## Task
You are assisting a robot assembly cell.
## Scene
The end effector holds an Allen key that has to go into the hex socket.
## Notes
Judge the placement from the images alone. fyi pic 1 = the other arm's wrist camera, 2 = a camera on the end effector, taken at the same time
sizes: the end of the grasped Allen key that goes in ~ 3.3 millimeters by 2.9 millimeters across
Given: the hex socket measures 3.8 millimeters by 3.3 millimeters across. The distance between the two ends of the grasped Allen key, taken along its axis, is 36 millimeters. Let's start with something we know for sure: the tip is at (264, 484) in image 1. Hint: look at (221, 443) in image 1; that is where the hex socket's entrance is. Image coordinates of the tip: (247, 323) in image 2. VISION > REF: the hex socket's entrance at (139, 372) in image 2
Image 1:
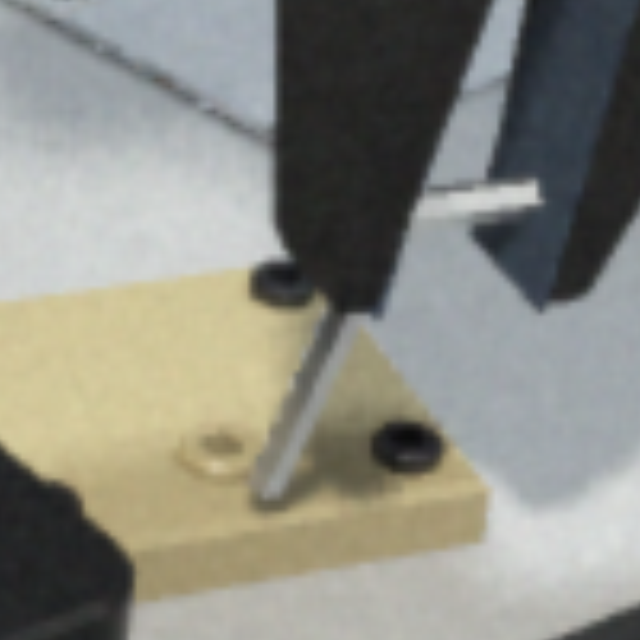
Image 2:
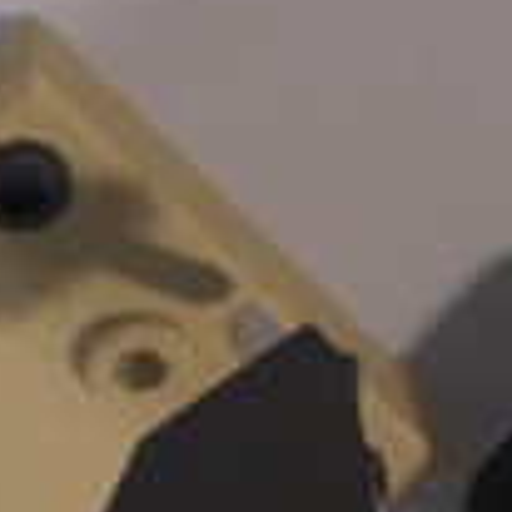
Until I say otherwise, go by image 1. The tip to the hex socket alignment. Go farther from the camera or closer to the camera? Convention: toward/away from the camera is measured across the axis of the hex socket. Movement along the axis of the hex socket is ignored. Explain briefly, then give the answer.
Image 1: tip at (264, 484), hex socket at (221, 443)
Image 2: tip at (247, 323), hex socket at (139, 372)
Let g be the gap along the axis, d the offset away from image 1's camera, and s the offset to the right in image 1
s ≈ 3.9 mm
In image 1 it looks -2.9 mm out along the axis: 0.83 g + 0.56 d = -2.9
In image 2 it looks 6.8 mm across the axis (right is positive): -0.98 d - 0.2 s = 6.8
Solving: g = 1.7 mm, d = -7.7 mm
Answer: farther

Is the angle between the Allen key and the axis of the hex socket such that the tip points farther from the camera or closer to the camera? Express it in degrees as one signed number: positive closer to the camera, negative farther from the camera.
-16

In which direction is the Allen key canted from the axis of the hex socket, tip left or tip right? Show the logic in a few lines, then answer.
Tip at (264, 484)
20 mm back along its center line: (335, 332)
If it were straight, that would be at (291, 276)
The difference has a component of 50.1 px right
At about 12.87 px/mm, that's 50.1 / 12.87 = 3.9 mm
Its back end leans asin(3.9 / 20) = 11° that way, so its tip points left
Answer: left

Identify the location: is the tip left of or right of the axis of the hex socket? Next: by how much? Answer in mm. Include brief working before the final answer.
Tip at (264, 484), hex socket at (221, 443)
Gap along the axis ≈ 1.8 mm
Pushed straight in, it lands at (262, 501)
Its miss has a component of 47.5 px right
Scale that way ≈ 12.18 px/mm
Offset = 47.5 / 12.18 = 3.9 mm
Answer: right, 3.9 mm

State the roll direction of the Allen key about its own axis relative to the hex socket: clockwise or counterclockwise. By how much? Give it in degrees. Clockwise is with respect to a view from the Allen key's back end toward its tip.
Unclear from this view: probably between 10° clockwise and 20° counterclockwise. A closer look or another angle would help.
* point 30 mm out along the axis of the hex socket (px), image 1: (259, 130)
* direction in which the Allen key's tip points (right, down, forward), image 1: [-0.30, 0.62, 0.73]
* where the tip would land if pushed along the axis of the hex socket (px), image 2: (245, 303)
